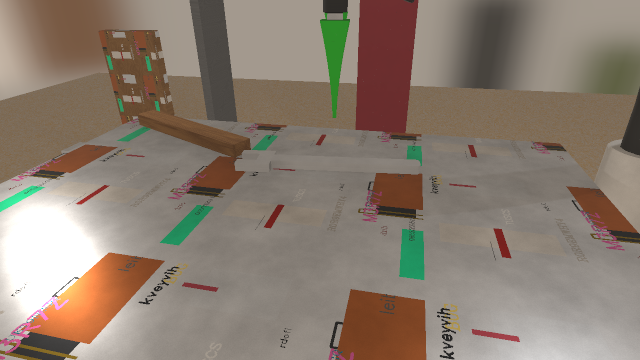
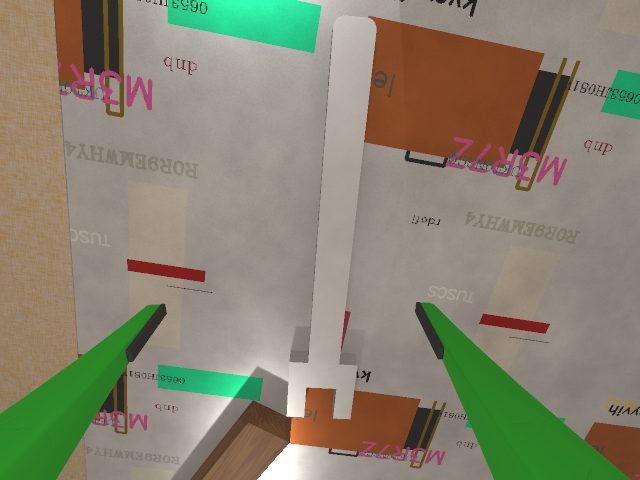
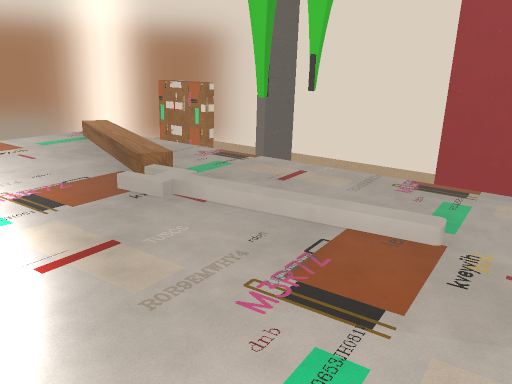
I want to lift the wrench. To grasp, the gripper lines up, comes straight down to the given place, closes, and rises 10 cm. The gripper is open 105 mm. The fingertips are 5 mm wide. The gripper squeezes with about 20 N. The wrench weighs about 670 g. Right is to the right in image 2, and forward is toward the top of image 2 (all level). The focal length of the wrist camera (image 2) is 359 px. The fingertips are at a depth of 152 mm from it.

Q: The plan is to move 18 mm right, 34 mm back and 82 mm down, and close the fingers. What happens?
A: It's held firmly, and lifts cleanly.

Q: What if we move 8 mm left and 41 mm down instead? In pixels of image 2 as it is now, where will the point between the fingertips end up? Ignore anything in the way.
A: (280, 266)

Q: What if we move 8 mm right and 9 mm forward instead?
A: (310, 289)

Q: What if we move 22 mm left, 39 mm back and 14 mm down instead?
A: (252, 361)

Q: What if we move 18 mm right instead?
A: (334, 307)

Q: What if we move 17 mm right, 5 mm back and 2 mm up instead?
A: (331, 320)

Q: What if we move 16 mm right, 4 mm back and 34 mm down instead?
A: (326, 279)

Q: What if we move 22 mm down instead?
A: (294, 283)

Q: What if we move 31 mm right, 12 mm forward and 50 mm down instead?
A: (353, 239)
